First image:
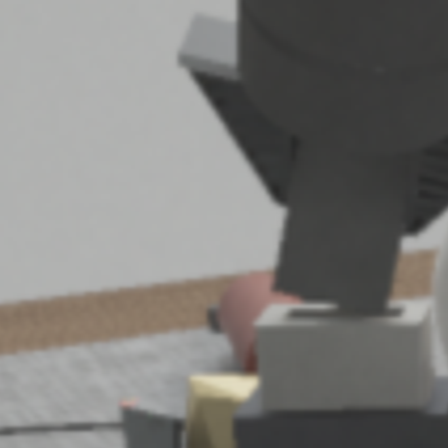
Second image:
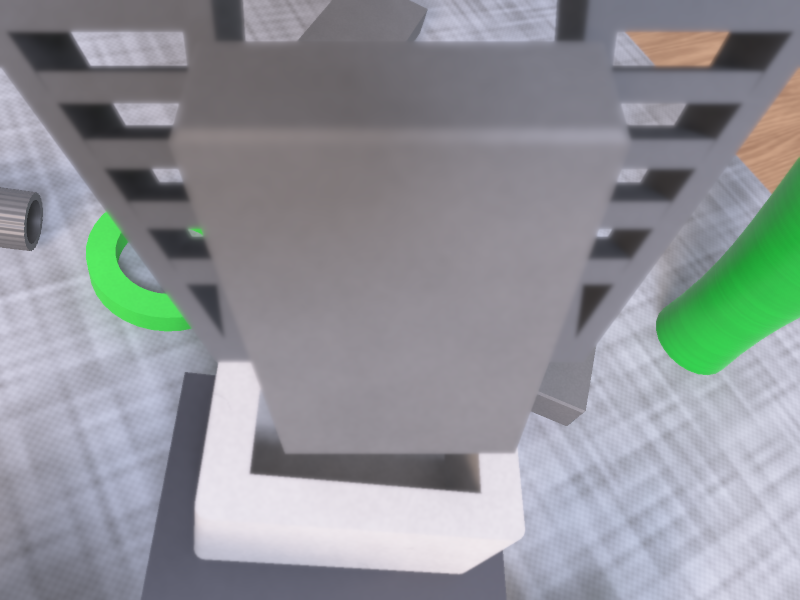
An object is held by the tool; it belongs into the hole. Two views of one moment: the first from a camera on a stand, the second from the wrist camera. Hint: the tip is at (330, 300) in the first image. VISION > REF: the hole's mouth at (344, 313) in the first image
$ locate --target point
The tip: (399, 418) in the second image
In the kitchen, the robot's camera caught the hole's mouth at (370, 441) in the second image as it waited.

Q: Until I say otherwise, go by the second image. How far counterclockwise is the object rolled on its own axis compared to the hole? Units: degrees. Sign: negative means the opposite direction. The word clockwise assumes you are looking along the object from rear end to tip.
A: 0
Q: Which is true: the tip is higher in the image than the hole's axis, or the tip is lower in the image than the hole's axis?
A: Higher
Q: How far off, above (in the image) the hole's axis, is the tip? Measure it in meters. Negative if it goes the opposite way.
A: 0.0024
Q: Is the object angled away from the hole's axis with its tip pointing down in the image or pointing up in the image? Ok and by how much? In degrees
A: Down, 1°
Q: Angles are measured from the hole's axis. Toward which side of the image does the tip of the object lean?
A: Right
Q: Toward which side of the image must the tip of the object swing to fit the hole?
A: Left
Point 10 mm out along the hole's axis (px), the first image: (342, 280)
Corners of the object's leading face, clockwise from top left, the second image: (296, 388), (503, 388), (509, 451), (290, 451)
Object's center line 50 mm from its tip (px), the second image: (399, 195)
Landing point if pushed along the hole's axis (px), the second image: (393, 429)
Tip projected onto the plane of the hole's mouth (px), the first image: (331, 315)
